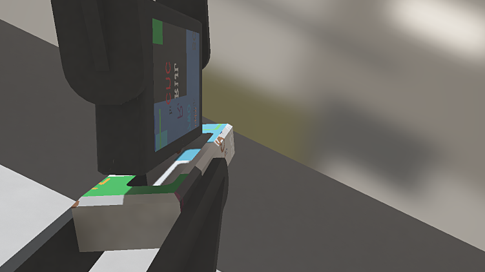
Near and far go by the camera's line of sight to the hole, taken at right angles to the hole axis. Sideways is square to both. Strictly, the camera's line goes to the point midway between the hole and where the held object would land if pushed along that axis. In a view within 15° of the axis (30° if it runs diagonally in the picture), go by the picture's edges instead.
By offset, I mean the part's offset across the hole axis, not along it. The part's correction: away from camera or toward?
Away from the camera.

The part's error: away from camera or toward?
Toward the camera.

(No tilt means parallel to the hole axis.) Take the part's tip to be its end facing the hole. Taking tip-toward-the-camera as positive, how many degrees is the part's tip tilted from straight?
4 degrees

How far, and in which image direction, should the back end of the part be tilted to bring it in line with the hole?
5° to the left

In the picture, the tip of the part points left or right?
left

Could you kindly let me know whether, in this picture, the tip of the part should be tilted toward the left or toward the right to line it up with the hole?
The tip should be tilted toward the right.

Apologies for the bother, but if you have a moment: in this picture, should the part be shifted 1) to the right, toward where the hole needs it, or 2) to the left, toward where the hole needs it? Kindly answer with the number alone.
1
